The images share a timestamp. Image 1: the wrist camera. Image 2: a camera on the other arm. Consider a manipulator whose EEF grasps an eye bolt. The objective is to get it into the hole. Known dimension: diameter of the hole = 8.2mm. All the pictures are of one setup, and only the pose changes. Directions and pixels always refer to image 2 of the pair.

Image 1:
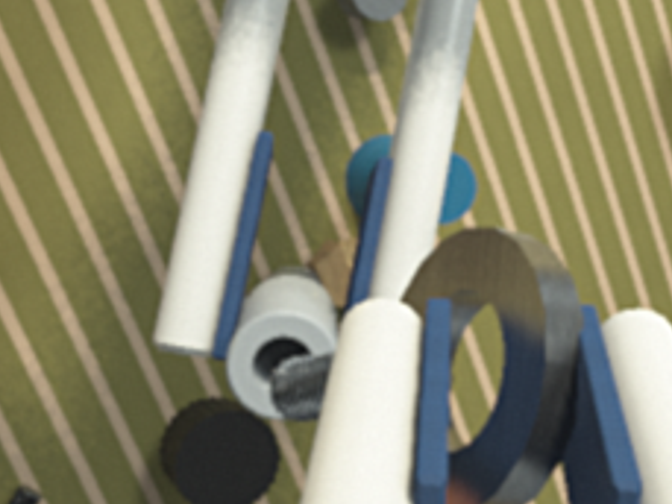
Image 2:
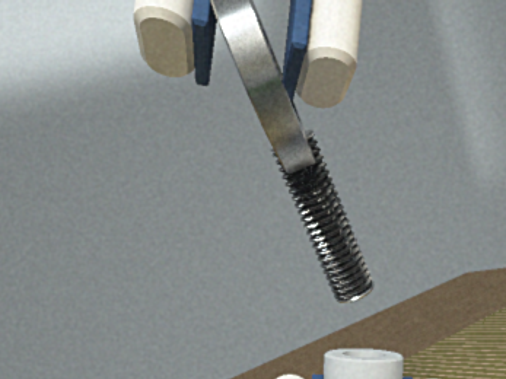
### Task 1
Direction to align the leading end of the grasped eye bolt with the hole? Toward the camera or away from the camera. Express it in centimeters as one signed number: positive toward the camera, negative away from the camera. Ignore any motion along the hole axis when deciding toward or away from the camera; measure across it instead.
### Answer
0.00

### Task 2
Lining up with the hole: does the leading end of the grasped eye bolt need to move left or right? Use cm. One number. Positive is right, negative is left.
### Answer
+0.21
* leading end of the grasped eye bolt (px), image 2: (355, 292)
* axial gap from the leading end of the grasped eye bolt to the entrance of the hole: 1.14 cm

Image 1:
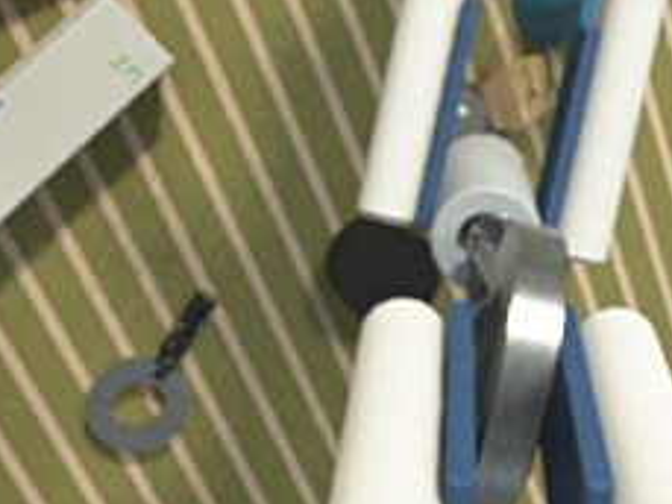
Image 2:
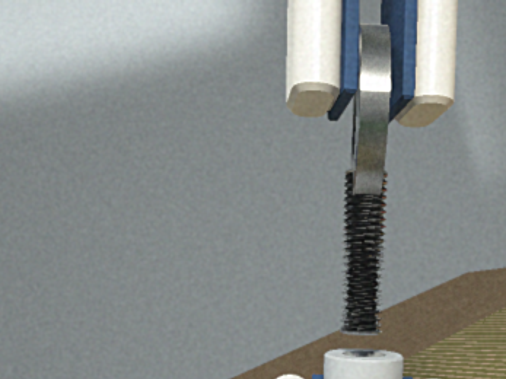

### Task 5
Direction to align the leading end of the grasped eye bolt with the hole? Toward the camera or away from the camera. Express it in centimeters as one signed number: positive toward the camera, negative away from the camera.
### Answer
-0.15

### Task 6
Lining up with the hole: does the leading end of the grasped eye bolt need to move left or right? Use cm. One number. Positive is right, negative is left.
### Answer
+0.08
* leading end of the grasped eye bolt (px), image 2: (360, 333)
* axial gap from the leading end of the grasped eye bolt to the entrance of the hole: 0.40 cm
